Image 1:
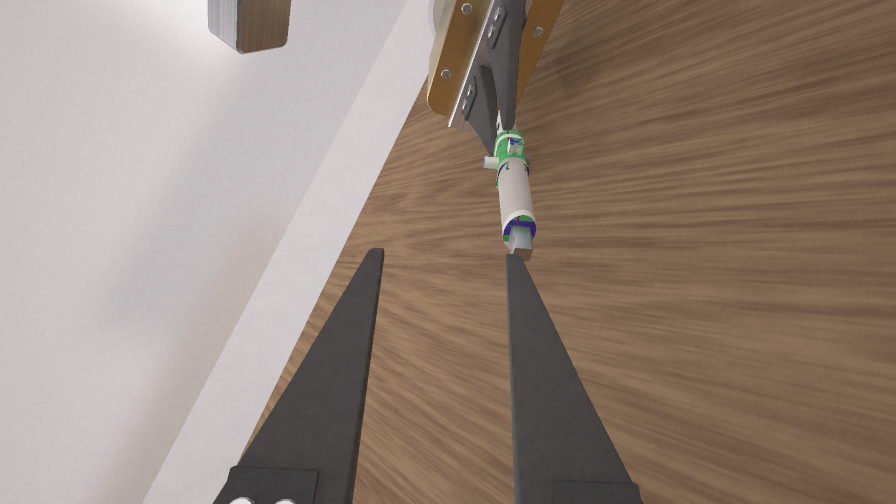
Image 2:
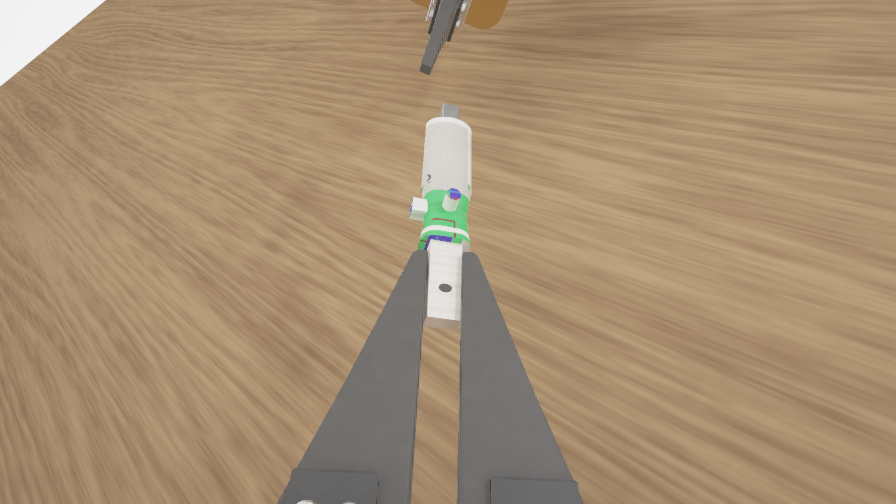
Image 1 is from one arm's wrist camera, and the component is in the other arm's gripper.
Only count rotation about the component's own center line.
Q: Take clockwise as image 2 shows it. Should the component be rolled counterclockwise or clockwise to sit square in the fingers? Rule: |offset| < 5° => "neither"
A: counterclockwise

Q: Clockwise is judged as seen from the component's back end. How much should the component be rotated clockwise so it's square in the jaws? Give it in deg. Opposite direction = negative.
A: -12

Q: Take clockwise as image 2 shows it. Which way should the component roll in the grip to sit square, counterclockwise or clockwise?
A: counterclockwise

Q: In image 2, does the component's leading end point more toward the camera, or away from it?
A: away
